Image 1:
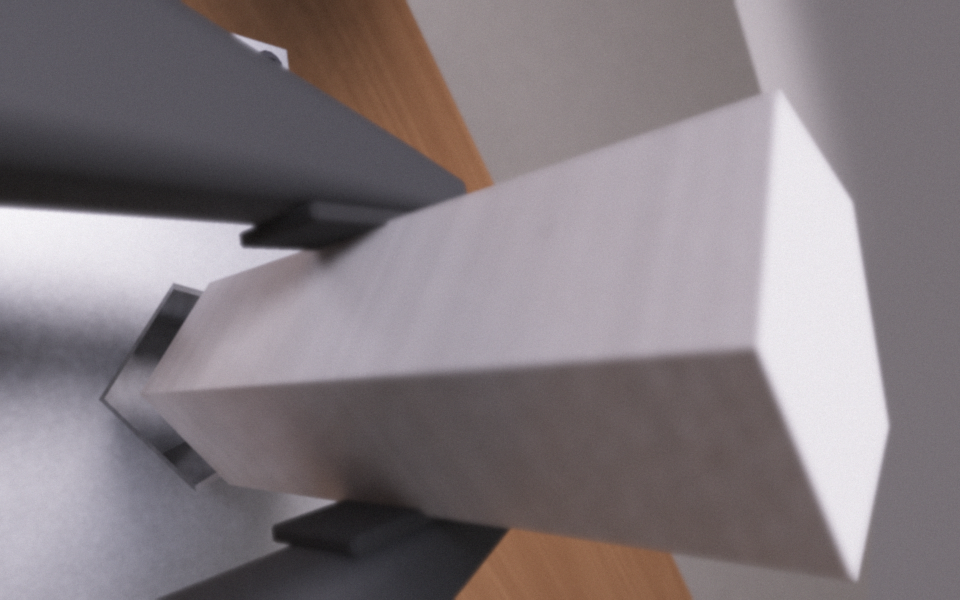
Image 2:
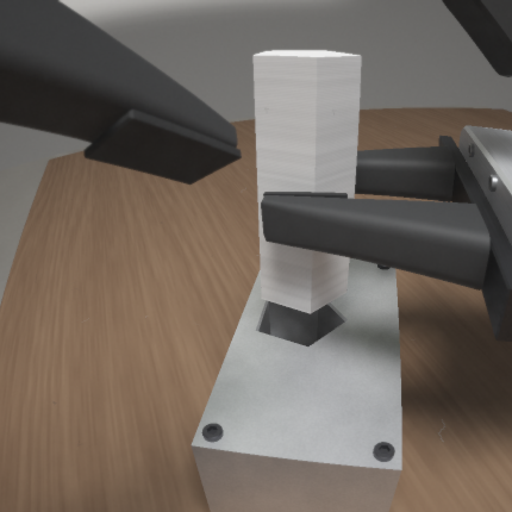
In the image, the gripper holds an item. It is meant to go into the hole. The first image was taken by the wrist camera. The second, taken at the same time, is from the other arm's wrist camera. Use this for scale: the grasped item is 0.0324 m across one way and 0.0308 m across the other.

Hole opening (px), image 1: (217, 381)
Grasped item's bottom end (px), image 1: (250, 378)
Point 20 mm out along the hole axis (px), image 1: (277, 374)
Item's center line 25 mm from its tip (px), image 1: (337, 370)
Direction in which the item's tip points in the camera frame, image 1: [-0.74, 0.13, 0.66]
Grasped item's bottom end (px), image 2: (302, 287)
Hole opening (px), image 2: (299, 316)
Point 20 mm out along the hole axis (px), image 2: (299, 273)
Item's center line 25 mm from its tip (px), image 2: (303, 228)
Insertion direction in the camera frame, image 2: [0.06, 0.77, 0.64]
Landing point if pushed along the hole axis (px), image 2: (302, 316)
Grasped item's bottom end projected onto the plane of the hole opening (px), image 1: (211, 382)

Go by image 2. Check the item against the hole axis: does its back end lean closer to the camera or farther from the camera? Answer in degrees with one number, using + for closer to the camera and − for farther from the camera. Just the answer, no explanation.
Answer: -0.2

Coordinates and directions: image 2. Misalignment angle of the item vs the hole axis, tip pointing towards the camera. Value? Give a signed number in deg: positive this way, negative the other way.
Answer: +0.2

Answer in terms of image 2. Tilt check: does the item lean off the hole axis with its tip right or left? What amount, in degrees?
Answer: 1.7° left

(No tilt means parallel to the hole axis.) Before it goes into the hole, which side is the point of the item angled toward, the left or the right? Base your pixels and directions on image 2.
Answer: It's angled toward the left.

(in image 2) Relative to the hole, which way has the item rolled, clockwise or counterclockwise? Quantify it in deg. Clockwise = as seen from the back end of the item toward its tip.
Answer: 0.6° clockwise

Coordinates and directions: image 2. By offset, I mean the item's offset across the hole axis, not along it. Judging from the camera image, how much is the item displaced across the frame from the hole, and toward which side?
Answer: 1.1 mm toward the right
